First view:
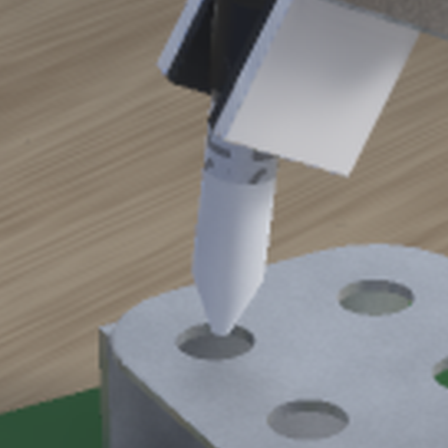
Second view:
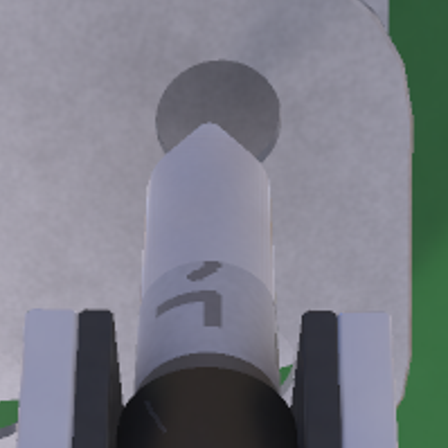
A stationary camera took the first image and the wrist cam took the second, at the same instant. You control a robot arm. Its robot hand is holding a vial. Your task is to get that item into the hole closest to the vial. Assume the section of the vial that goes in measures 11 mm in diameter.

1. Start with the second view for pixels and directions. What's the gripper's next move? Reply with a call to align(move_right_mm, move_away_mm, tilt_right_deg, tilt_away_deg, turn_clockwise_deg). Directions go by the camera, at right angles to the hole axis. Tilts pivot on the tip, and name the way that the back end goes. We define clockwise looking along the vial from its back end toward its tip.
align(1.1, -0.3, 4, -6, 0)
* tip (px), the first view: (220, 331)
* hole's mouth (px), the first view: (215, 341)
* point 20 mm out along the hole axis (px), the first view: (213, 224)
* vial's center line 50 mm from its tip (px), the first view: (256, 33)
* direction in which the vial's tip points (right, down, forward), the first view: [-0.10, 0.89, 0.44]
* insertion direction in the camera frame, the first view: [0.02, 0.90, 0.43]
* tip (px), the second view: (209, 136)
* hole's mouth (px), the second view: (218, 121)
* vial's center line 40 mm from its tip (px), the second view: (206, 417)
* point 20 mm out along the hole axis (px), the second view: (233, 219)
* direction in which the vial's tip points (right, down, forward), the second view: [0.02, -0.71, 0.71]
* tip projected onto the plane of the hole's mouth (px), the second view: (208, 126)
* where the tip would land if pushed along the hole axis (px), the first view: (220, 343)
